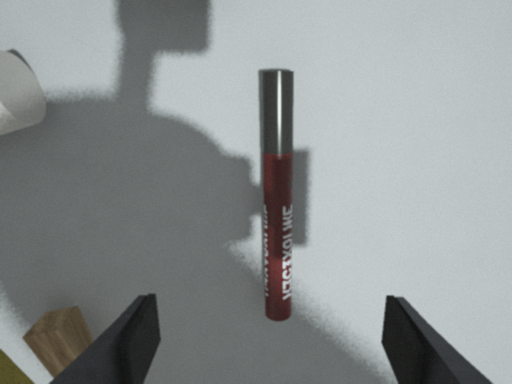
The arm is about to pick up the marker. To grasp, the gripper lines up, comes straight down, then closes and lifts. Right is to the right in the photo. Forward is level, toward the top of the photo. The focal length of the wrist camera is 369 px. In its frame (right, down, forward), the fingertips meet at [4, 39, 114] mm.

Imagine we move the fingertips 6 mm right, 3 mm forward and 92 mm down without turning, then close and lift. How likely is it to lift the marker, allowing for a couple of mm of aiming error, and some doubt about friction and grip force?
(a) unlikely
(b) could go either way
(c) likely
b

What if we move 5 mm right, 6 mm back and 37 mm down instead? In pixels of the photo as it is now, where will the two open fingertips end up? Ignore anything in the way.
[198, 273] and [367, 274]

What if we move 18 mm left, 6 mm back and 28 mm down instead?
[135, 282] and [312, 283]

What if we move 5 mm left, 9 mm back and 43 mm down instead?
[178, 271] and [339, 272]

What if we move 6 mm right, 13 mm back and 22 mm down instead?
[194, 308] and [378, 310]

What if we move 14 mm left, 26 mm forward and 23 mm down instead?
[131, 212] and [329, 211]

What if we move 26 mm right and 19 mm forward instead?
[243, 262] and [483, 263]
